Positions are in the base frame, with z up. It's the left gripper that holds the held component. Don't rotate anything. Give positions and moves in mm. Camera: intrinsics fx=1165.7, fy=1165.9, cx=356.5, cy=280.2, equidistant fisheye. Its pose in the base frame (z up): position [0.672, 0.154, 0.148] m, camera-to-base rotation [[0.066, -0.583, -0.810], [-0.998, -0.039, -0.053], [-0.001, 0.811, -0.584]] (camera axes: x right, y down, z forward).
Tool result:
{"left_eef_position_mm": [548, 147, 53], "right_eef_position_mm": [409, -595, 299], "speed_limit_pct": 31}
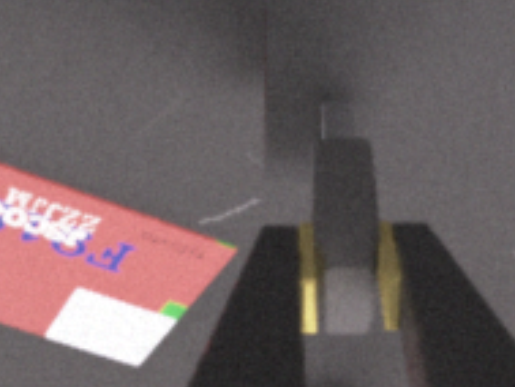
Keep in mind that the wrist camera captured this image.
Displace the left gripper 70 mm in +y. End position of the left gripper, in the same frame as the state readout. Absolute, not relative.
[548, 217, 53]

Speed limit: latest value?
31%
